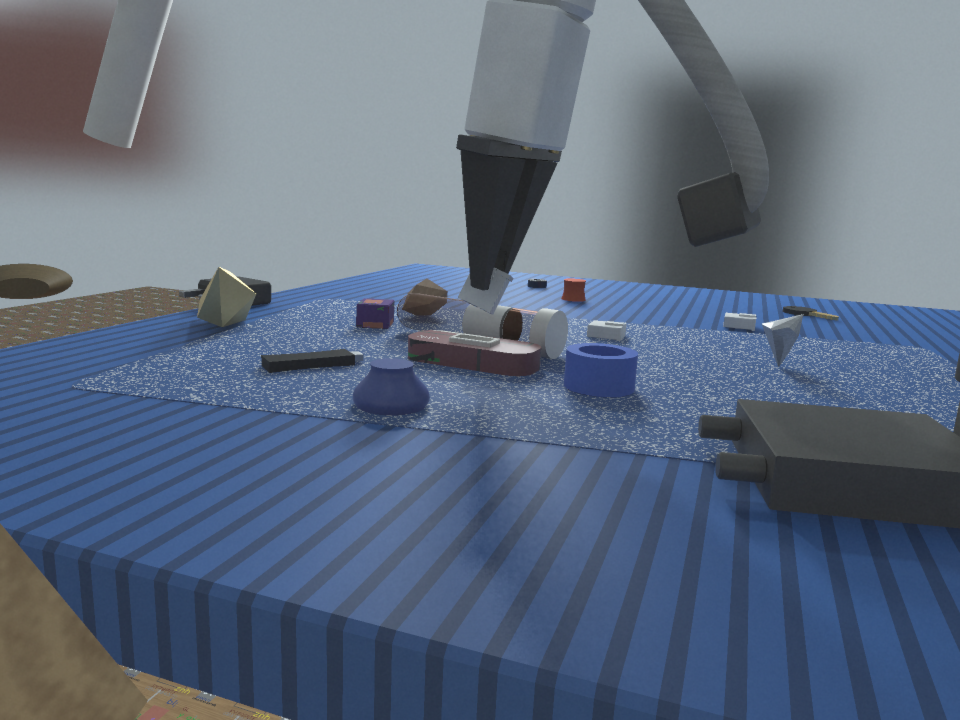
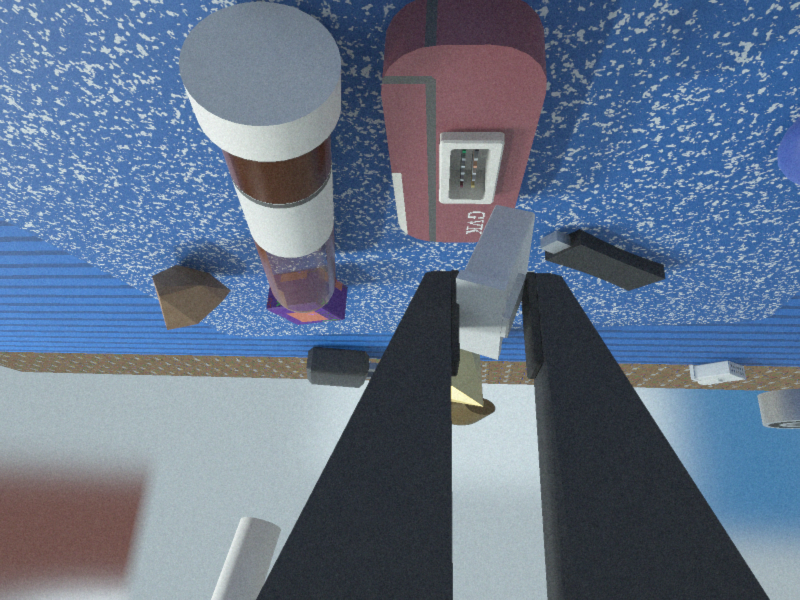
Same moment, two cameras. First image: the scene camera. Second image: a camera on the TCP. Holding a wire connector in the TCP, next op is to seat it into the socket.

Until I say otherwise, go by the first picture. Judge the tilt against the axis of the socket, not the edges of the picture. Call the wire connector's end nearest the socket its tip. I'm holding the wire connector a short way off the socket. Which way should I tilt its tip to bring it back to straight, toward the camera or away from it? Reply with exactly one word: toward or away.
away
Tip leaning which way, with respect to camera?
Toward the camera.
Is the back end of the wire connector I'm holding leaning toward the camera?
No.
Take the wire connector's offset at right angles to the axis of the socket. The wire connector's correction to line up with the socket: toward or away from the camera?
Away
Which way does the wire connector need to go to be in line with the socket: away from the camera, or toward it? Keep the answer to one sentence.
It needs to go away from the camera.
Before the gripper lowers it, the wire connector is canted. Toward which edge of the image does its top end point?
Right
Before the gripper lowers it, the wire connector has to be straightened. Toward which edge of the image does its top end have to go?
Left
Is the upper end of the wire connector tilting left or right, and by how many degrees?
Right, 24 degrees
